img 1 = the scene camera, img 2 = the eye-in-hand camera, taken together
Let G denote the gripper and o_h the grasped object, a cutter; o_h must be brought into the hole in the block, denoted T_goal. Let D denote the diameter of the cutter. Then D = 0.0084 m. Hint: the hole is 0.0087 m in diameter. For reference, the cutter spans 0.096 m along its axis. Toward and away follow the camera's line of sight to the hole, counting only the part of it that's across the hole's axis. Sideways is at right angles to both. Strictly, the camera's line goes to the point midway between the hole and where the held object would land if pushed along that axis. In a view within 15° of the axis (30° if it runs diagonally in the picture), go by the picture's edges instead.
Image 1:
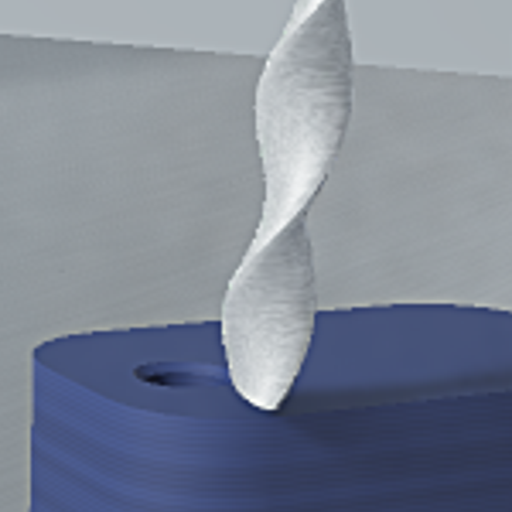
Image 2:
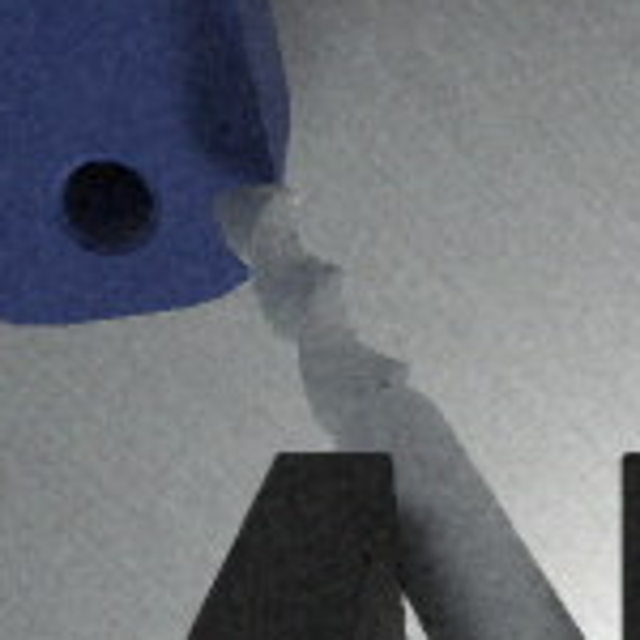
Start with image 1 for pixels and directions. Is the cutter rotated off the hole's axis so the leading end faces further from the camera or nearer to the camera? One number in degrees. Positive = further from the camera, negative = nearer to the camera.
12.4
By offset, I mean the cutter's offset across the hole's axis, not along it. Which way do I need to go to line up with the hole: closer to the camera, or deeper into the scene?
Deeper into the scene.
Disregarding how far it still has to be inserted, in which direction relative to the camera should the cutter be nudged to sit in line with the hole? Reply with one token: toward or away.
away
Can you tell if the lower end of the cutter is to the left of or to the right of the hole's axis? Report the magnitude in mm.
Right, 6.6 mm
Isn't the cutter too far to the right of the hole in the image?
Yes
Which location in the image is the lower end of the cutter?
(255, 388)
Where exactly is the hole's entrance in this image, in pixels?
(186, 374)
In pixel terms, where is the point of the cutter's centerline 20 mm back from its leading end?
(288, 190)
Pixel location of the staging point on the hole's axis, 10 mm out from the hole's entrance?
(189, 275)
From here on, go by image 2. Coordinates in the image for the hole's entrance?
(106, 205)
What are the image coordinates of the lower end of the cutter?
(255, 203)
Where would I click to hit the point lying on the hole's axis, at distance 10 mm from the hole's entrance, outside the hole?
(92, 243)
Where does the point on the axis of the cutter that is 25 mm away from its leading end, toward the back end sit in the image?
(309, 297)
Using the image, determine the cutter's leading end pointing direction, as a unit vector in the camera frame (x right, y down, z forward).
[-0.34, -0.50, 0.80]
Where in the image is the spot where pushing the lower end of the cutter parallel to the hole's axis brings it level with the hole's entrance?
(256, 195)
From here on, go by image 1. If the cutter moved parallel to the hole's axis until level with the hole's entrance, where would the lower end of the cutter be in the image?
(254, 411)
